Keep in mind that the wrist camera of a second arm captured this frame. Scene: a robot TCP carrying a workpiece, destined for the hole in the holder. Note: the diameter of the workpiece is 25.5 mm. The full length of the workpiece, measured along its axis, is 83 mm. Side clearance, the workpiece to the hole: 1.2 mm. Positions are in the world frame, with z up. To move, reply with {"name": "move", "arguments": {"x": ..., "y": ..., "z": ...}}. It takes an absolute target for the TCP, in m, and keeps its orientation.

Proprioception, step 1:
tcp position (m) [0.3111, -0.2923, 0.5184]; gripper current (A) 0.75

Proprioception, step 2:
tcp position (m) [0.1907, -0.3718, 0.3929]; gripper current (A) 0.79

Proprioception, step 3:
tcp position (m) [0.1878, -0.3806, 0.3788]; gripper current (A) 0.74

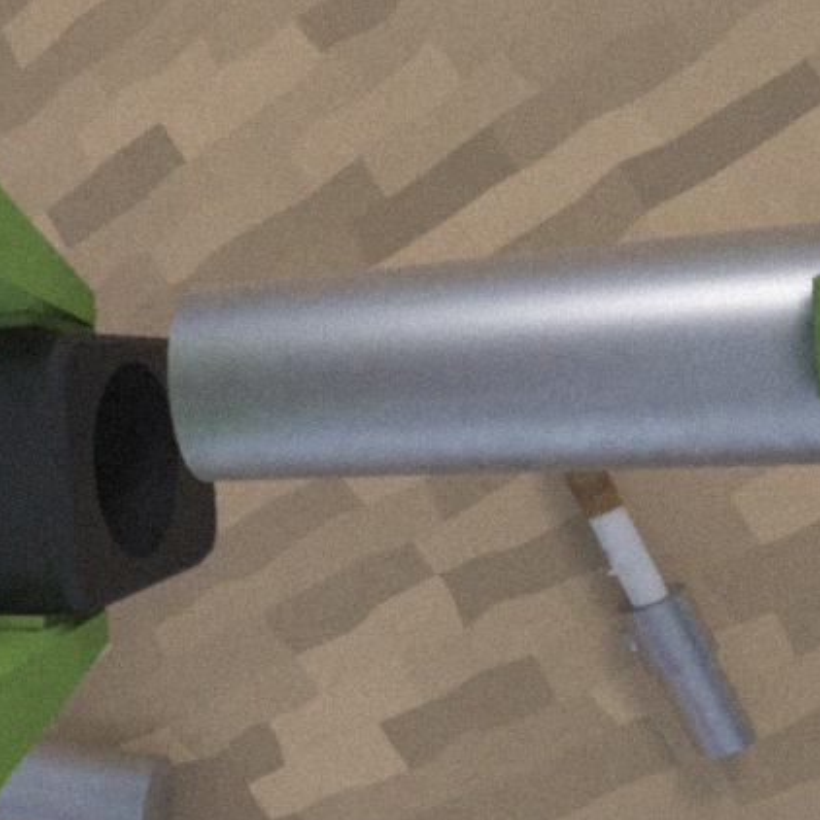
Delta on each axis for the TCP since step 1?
[-0.1233, -0.0883, -0.1396]

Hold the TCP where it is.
{"name": "move", "arguments": {"x": 0.1878, "y": -0.3806, "z": 0.3788}}
